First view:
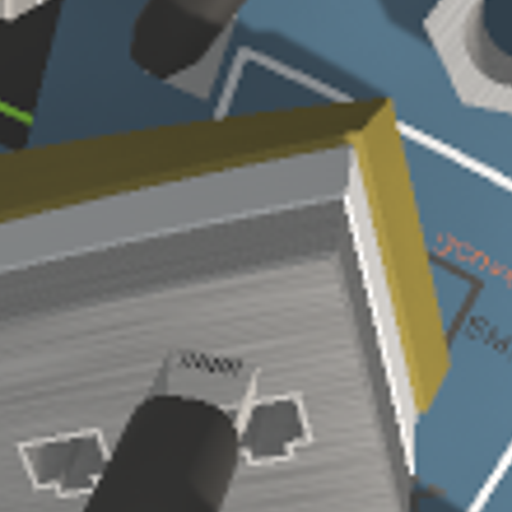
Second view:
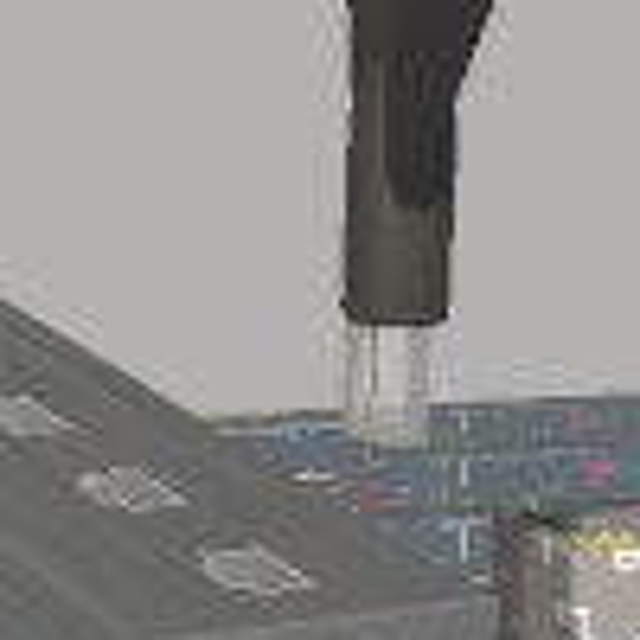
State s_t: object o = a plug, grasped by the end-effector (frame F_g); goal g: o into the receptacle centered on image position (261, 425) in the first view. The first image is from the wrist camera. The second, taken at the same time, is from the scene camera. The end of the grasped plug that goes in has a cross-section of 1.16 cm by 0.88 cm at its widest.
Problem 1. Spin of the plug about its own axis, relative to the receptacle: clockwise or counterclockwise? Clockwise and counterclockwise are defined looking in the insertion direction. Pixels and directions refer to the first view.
Clockwise
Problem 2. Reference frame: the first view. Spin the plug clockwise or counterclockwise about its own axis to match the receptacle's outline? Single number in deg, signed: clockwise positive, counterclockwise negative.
-20.6
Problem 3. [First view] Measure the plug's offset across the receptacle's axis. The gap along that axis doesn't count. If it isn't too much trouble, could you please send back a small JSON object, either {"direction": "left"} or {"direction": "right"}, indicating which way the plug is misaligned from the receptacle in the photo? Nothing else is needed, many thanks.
{"direction": "left"}
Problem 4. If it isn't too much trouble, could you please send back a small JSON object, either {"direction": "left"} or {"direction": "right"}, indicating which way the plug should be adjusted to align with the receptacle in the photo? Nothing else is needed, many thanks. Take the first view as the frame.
{"direction": "right"}
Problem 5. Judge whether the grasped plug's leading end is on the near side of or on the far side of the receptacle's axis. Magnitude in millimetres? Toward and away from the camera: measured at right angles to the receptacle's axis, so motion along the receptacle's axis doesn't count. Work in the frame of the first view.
Near side, 15.6 mm
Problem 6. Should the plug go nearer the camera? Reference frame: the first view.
No
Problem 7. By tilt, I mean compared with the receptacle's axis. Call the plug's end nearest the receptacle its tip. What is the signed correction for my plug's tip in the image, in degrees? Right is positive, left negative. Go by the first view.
-4.7°
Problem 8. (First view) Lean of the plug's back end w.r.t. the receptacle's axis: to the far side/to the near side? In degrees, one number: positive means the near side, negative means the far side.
-2.9
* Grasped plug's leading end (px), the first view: (212, 376)
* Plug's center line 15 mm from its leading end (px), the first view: (185, 439)
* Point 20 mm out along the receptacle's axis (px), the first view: (245, 502)
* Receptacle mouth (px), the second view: (258, 570)
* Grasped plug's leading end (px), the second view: (389, 434)
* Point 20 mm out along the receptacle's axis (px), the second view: (273, 417)
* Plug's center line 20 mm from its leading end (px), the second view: (396, 276)
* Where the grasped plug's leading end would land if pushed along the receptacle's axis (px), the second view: (375, 554)
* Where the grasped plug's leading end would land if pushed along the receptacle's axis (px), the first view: (228, 321)
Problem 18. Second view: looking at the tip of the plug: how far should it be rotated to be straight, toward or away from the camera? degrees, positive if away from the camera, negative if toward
+4.3°
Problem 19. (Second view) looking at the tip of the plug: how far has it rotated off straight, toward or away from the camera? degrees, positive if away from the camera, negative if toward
-4.3°
